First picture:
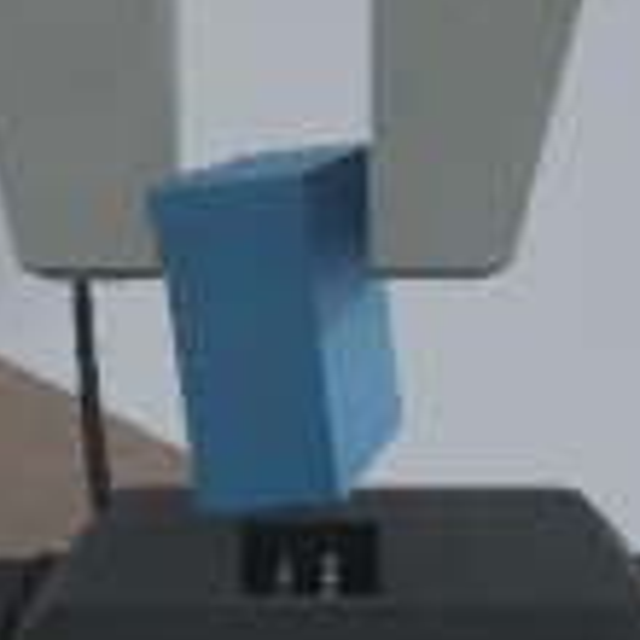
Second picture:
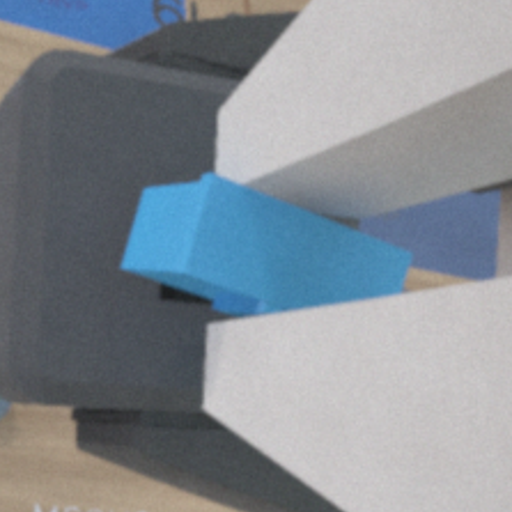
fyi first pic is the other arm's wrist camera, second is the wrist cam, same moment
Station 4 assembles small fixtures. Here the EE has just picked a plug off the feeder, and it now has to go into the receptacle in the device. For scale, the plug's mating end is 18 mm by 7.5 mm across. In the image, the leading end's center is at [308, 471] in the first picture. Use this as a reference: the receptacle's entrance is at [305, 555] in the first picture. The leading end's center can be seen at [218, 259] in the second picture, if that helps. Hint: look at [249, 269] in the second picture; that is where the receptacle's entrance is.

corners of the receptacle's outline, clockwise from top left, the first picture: [241, 521], [376, 521], [381, 596], [222, 595]
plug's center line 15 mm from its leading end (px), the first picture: [273, 200]
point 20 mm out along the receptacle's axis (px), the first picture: [304, 176]
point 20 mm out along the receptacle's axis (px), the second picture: [344, 244]
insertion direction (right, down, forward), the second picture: [-0.42, -0.01, 0.91]
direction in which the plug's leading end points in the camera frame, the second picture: [-0.46, -0.14, 0.88]
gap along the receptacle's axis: 3.7 mm
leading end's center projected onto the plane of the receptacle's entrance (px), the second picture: [204, 263]
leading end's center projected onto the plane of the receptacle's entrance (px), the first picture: [308, 537]
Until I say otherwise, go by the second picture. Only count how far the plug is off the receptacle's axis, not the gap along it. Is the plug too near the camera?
Yes
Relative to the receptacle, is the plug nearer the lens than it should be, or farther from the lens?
Nearer
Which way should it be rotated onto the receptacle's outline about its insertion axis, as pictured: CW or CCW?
CCW
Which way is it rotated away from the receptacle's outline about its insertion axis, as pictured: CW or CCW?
CW
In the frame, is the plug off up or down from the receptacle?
up
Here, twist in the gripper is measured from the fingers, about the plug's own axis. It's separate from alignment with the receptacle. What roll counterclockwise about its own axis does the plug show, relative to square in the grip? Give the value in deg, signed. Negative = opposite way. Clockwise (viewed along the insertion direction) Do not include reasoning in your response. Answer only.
-12
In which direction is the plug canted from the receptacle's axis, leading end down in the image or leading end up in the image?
up
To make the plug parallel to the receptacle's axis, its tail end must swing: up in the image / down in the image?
up
